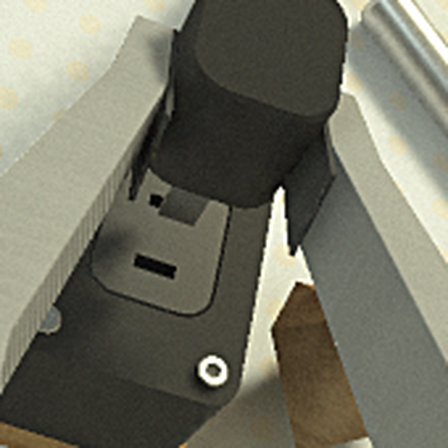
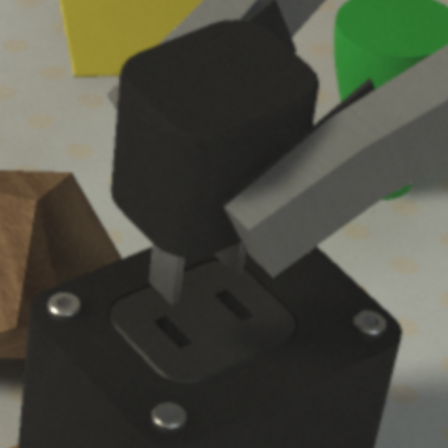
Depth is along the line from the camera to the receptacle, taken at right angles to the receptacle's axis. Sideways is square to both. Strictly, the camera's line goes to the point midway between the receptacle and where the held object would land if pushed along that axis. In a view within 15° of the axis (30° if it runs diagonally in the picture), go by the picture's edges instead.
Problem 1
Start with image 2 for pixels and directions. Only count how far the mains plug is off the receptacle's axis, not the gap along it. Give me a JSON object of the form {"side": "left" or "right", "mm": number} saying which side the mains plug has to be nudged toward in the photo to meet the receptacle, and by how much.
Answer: {"side": "right", "mm": 2.2}

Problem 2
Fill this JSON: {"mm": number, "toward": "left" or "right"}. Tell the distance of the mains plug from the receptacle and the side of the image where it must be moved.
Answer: {"mm": 2.2, "toward": "right"}

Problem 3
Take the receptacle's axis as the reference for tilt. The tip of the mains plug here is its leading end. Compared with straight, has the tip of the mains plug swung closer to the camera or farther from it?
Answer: farther

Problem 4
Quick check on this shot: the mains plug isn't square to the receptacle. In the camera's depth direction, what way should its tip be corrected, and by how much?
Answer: Toward the camera, 2°

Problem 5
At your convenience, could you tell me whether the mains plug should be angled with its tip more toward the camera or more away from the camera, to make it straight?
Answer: Toward

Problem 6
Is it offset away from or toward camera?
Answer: Toward
